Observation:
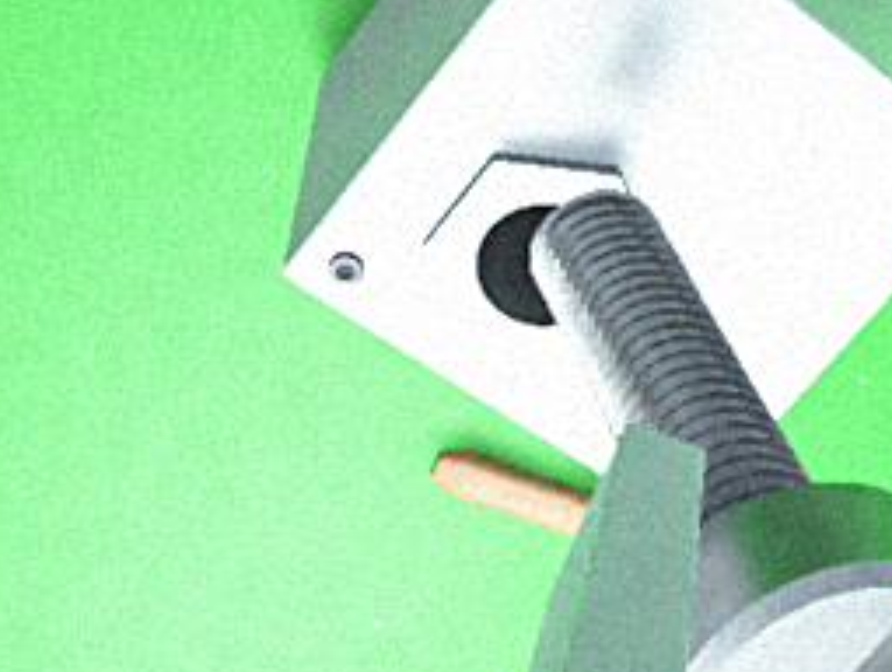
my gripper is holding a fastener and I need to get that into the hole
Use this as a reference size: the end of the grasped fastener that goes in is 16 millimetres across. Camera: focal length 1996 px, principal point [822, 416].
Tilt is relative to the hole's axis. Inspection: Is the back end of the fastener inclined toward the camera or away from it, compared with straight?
The back end is inclined 7° away from the camera.

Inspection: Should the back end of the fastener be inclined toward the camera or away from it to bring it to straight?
The back end should be inclined 7° toward the camera.

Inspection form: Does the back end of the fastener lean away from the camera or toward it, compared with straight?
The back end leans 7° away from the camera.

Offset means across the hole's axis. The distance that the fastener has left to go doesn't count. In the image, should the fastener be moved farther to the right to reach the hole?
No

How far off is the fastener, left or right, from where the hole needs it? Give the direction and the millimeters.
6 mm right

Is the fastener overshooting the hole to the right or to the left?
right

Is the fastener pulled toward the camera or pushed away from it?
pulled

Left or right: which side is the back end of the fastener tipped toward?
Right
